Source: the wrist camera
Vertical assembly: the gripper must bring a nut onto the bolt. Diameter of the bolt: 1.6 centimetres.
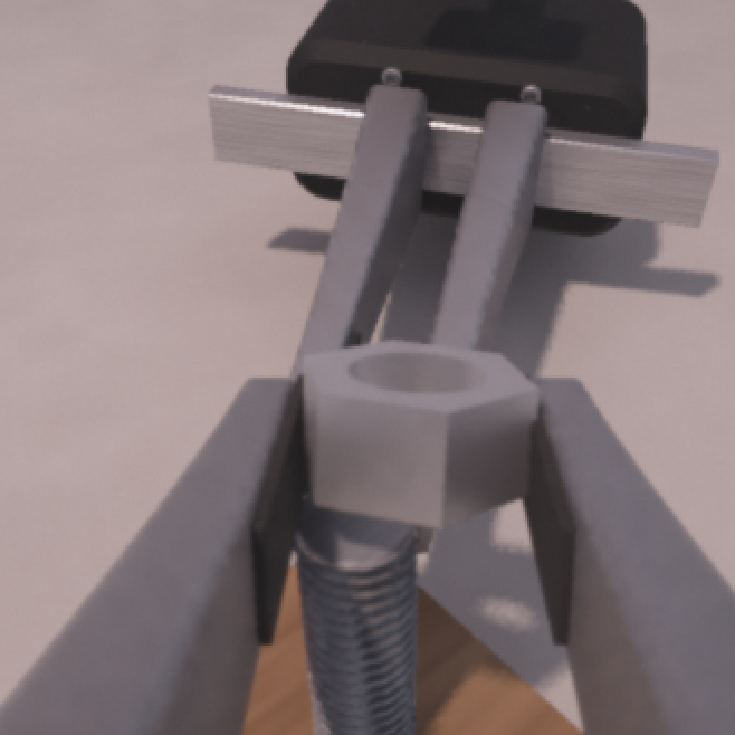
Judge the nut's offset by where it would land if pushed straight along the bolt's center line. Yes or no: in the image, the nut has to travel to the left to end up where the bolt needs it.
Yes
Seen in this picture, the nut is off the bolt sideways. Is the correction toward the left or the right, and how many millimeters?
Toward the left, 7.2 mm
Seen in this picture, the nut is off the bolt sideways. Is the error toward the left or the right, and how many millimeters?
Toward the right, 7.2 mm
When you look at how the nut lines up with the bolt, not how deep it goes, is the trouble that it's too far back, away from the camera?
Yes
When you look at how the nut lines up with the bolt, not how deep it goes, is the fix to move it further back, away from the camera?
No
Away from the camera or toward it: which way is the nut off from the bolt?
away
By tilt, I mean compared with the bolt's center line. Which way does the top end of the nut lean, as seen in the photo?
Right
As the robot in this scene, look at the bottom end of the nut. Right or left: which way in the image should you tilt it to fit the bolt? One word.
right
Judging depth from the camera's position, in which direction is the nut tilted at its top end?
Away from the camera's position
